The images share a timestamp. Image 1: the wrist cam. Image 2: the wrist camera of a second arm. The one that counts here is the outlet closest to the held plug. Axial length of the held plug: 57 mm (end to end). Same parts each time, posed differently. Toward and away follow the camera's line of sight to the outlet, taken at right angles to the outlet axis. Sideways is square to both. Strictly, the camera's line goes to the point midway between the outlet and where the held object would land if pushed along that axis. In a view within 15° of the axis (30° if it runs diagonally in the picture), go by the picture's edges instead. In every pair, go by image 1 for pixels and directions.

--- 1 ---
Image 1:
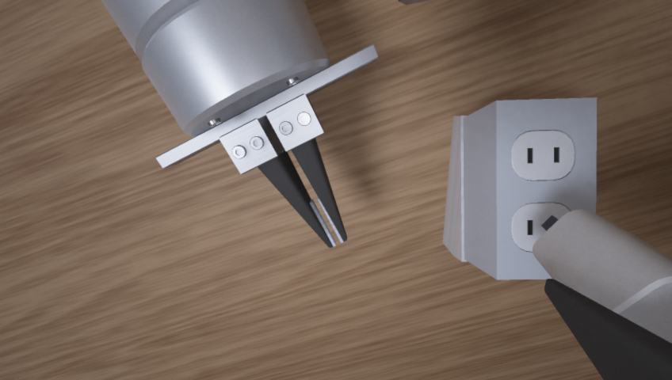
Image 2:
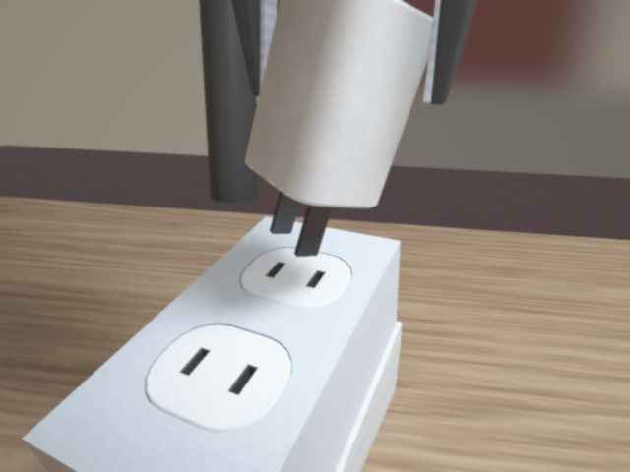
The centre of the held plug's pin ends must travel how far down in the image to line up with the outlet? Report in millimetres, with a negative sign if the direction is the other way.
1

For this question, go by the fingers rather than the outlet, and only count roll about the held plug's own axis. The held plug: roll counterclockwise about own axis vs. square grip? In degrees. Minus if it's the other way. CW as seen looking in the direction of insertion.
-29

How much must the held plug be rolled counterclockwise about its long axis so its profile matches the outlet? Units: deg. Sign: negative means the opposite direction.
31

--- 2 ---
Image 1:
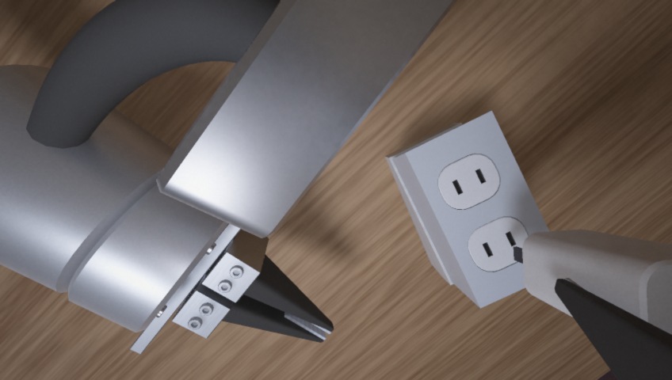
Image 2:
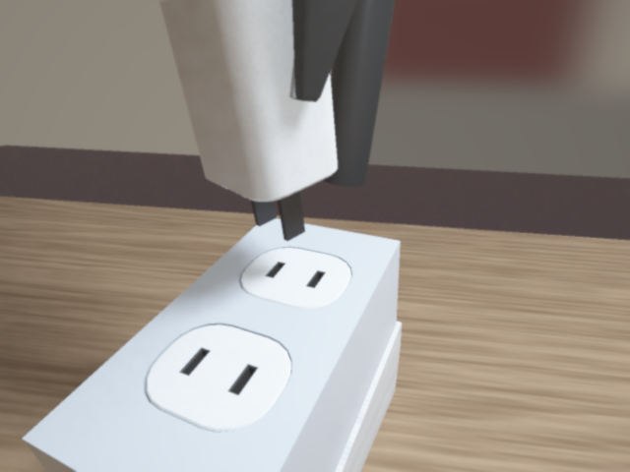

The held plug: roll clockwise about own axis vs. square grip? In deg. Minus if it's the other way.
-3

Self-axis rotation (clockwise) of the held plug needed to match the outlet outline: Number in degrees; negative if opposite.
-22

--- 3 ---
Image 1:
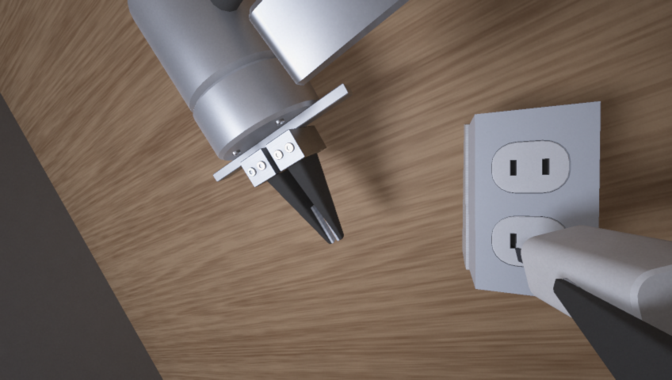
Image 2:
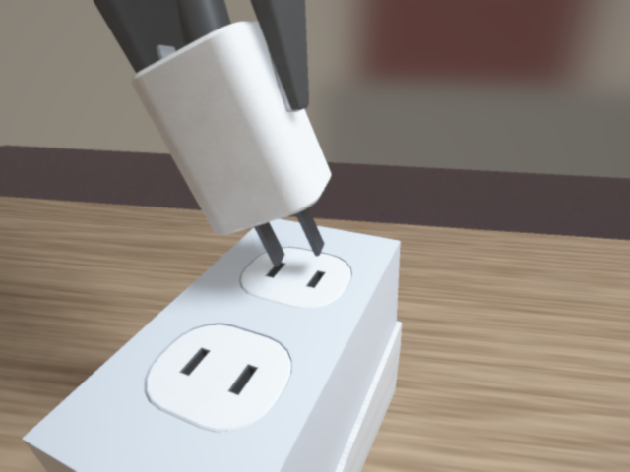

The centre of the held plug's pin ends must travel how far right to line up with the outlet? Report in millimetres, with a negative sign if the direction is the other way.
0

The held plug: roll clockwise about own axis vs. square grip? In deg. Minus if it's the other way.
-13

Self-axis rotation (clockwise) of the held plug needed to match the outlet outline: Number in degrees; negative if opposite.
13

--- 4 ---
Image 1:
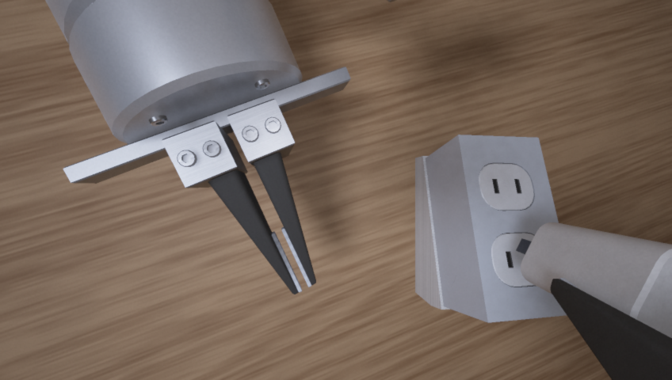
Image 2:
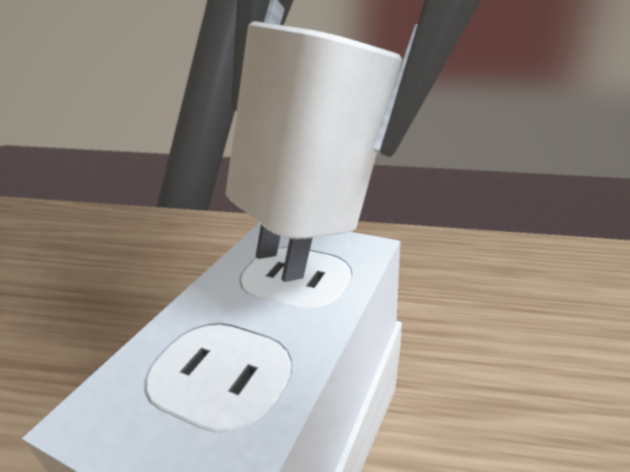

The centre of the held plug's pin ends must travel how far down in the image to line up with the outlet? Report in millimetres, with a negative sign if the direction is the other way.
4

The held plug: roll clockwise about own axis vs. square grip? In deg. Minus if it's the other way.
26

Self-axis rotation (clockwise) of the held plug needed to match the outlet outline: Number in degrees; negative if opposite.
-26
